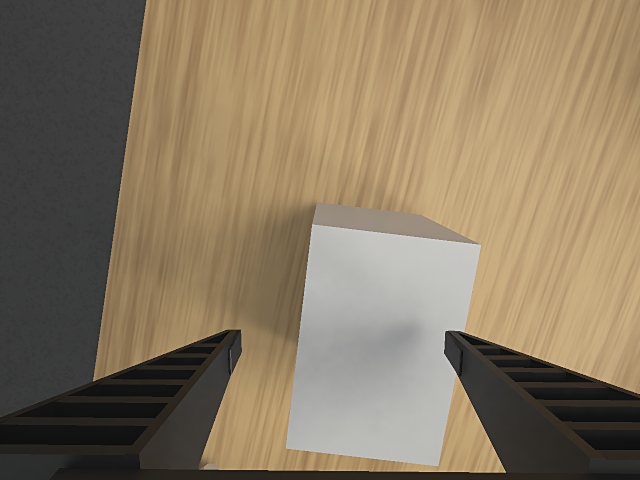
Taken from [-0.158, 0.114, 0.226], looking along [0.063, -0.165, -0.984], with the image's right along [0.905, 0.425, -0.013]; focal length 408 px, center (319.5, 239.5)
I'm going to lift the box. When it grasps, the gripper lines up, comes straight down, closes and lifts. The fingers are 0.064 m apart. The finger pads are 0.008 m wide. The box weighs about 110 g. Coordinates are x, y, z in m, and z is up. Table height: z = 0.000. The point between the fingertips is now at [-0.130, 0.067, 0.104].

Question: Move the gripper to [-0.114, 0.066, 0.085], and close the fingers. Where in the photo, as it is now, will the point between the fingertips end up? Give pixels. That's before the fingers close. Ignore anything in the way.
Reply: [379, 338]

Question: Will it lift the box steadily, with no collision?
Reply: Yes.

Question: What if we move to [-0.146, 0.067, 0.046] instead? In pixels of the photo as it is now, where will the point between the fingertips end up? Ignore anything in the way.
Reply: [306, 273]

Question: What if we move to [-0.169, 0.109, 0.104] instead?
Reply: [285, 167]

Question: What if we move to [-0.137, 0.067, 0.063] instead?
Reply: [324, 293]

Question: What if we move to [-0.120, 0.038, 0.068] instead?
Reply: [332, 374]

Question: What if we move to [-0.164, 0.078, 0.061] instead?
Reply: [276, 241]

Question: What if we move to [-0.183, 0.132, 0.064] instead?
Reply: [286, 93]

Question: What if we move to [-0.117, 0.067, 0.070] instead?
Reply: [368, 318]

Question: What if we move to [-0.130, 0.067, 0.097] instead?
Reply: [341, 332]
